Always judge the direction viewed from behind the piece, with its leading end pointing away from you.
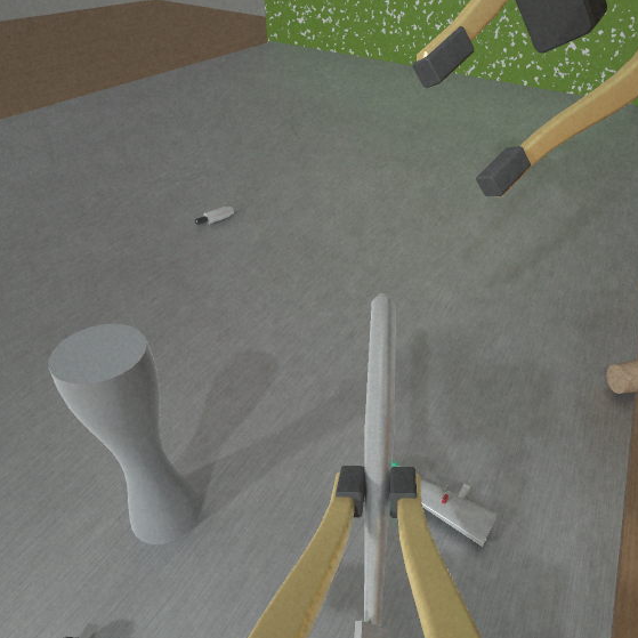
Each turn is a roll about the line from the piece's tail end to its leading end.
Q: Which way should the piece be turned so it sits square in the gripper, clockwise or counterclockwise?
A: clockwise
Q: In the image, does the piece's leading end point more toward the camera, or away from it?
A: away
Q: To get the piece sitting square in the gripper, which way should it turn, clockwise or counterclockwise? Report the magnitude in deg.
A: 22 degrees clockwise
